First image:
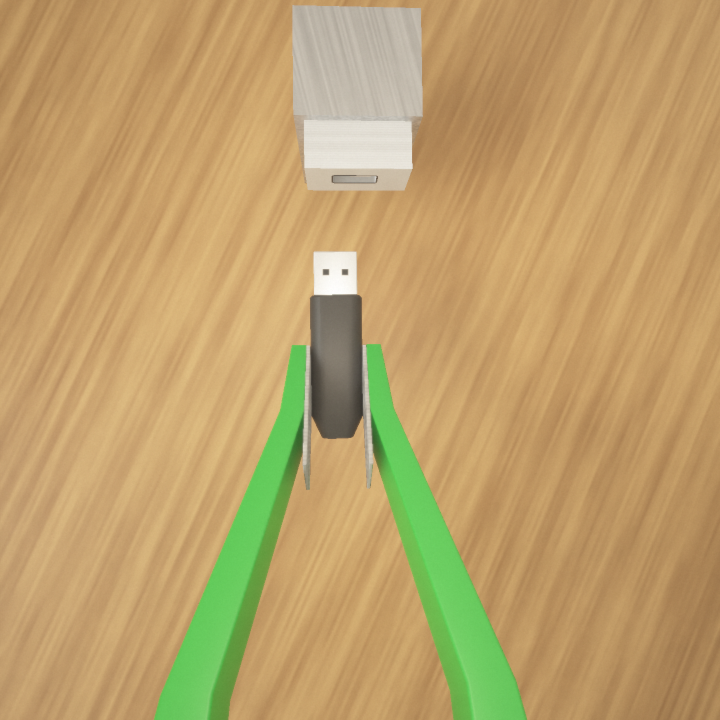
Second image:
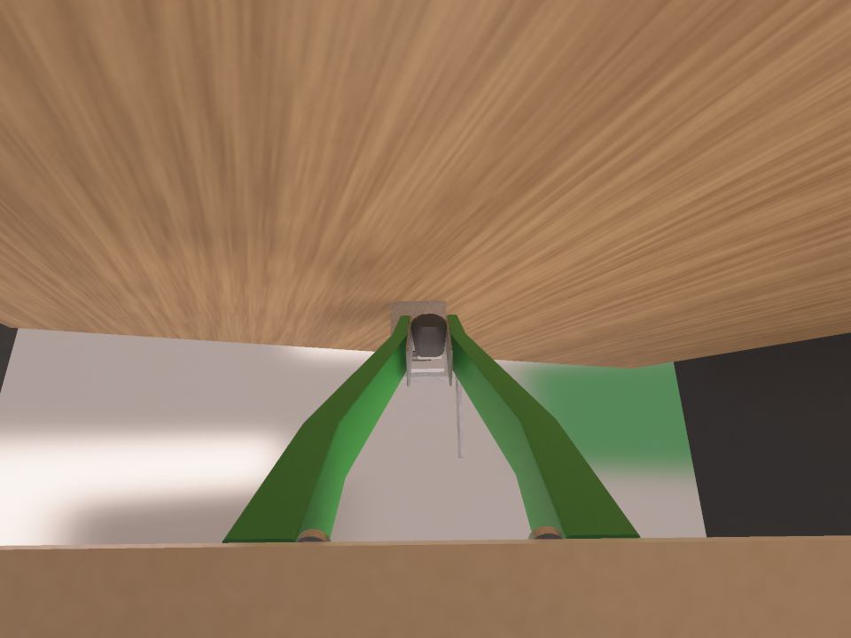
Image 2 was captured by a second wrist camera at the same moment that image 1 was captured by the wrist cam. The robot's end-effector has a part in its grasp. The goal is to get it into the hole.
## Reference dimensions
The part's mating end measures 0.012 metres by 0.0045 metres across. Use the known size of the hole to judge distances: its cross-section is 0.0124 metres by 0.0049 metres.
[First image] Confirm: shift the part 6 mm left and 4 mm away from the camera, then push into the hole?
Not yet. That move goes the wrong way. Tilt the part's tail end 4 degrees towards the camera, pivoting on its tip. Move the part 6 mm right and 4 mm away from the camera. Then slide it straight in.
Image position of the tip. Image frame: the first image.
(335, 252)
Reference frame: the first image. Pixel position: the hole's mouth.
(354, 179)
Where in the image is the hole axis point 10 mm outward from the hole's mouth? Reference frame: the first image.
(355, 213)
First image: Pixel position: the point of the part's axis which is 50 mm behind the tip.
(337, 429)
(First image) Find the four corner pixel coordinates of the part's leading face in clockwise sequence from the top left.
(313, 251), (356, 251), (356, 253), (314, 254)
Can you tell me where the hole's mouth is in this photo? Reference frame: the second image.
(419, 355)
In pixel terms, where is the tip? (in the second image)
(429, 355)
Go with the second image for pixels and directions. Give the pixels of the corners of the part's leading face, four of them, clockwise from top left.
(418, 351), (441, 350), (441, 359), (418, 359)
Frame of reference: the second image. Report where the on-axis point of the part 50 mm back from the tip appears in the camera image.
(428, 322)
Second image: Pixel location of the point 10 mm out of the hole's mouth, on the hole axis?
(419, 352)
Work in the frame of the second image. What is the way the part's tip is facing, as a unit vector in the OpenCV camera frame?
[0.02, 0.35, 0.94]
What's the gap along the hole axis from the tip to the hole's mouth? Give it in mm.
22 mm
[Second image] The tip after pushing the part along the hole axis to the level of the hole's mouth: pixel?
(430, 362)
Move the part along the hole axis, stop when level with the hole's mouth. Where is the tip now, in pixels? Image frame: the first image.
(334, 173)
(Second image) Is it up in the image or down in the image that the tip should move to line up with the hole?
Up
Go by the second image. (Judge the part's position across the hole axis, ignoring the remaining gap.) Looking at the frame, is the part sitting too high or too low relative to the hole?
Too low
